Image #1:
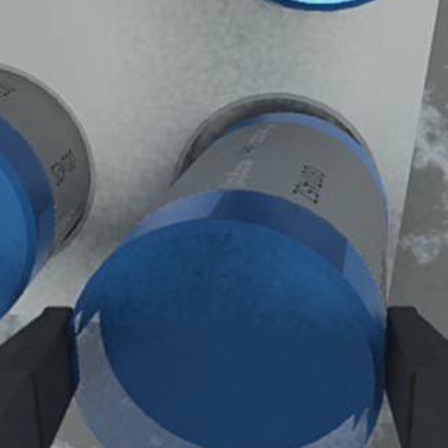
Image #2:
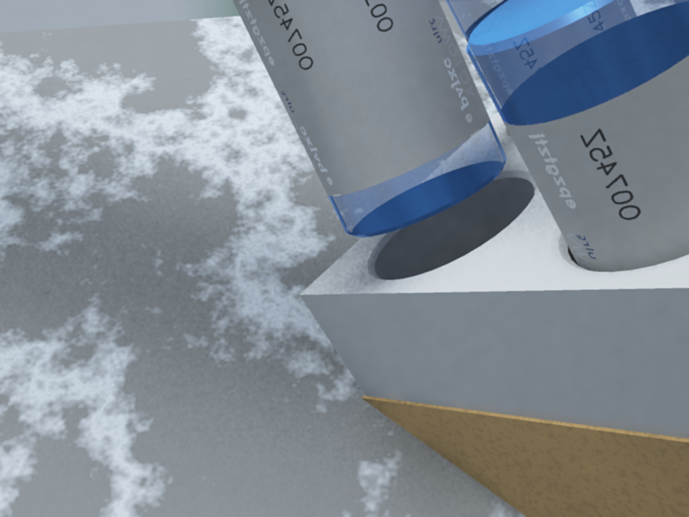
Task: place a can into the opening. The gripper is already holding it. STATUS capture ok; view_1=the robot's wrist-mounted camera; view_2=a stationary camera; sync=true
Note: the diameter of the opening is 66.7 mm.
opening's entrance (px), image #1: (275, 200)
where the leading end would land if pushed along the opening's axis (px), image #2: (443, 228)
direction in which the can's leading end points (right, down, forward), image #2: [0.43, 0.87, 0.23]
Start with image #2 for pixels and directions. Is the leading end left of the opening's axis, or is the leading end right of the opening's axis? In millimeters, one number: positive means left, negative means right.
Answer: 2.8
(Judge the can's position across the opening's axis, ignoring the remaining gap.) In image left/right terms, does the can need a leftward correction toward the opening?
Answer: No
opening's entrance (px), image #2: (449, 222)
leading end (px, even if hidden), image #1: (286, 213)
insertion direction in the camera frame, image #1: [0.00, -0.39, 0.92]
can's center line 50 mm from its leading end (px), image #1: (265, 265)
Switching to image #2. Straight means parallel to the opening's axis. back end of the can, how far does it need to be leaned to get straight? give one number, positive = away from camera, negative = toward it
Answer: -5.9°
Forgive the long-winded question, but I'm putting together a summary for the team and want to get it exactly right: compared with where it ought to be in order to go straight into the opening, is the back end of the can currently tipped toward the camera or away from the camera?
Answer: Away
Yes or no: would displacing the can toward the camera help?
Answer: No
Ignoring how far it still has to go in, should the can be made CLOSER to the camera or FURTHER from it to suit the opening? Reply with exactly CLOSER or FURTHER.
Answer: FURTHER
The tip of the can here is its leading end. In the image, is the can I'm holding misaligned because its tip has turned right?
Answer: No
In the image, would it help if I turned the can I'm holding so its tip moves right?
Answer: Yes
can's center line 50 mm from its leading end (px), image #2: (368, 72)
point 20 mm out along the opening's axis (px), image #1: (276, 216)
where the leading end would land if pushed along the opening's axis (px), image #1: (285, 202)
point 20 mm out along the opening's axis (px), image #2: (424, 178)
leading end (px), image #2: (426, 198)
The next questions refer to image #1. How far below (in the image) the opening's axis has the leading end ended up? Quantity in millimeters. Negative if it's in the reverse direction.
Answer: 0.7
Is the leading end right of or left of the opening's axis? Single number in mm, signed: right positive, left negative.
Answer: 3.2
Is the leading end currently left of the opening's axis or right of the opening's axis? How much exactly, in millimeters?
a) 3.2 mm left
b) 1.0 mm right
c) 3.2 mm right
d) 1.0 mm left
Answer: c
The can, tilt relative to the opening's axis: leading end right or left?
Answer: right
